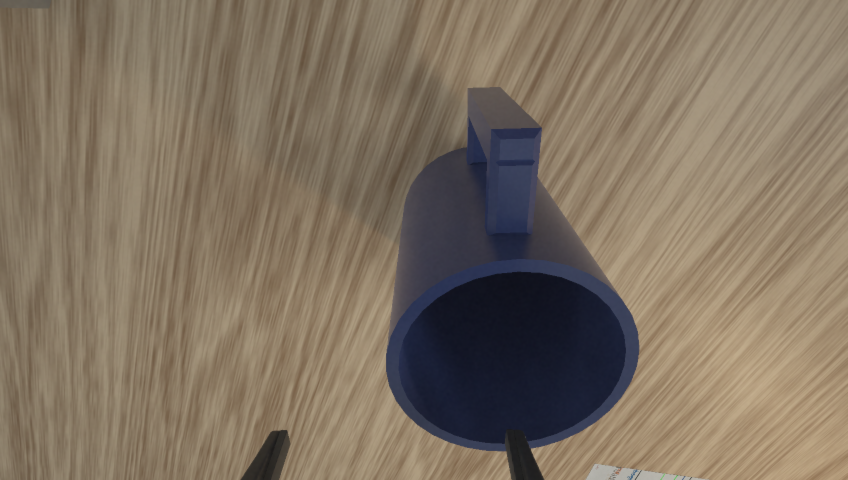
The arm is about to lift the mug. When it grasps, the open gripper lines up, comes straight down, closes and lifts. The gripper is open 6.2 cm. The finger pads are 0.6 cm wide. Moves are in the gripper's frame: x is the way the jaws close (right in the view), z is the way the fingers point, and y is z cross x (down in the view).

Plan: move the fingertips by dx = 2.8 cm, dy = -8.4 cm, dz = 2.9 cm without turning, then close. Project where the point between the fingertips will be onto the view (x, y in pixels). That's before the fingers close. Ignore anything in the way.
(501, 115)

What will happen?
It's held firmly, and lifts cleanly.
